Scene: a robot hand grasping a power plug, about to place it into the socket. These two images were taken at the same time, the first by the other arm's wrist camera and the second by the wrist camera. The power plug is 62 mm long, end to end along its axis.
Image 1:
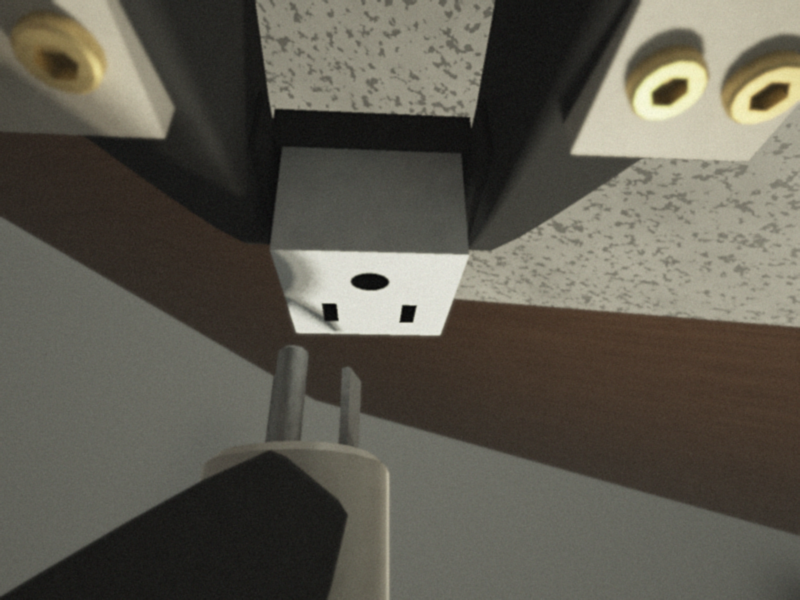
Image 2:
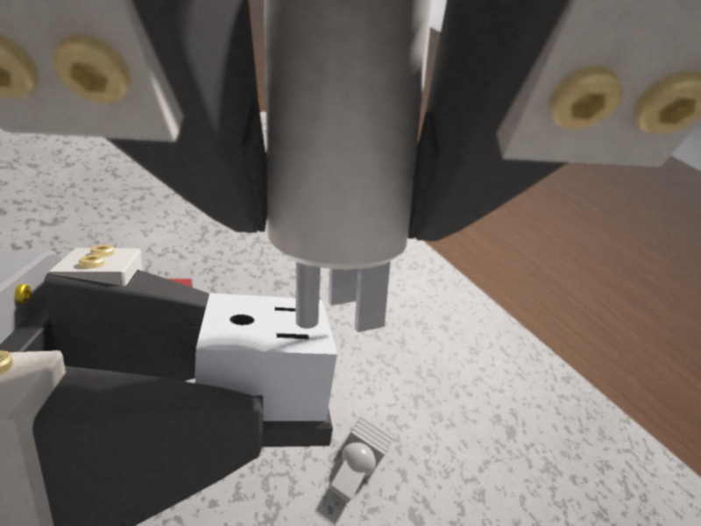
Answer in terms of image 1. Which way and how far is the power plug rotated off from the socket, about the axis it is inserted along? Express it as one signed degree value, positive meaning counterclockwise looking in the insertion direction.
+16°

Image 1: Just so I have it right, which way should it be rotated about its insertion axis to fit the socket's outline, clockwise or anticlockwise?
Clockwise

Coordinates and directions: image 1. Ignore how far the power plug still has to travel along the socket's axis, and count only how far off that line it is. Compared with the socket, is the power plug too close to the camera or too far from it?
Too far

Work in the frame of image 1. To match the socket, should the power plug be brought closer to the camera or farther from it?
Closer

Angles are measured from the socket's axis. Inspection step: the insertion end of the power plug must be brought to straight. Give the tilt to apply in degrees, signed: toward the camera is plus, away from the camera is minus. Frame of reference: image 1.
6°

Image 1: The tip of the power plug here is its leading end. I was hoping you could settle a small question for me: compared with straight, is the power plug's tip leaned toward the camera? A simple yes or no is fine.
No

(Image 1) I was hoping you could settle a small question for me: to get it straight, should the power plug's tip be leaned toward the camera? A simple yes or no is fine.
Yes

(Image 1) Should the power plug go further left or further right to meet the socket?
right

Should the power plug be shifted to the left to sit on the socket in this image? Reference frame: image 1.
No
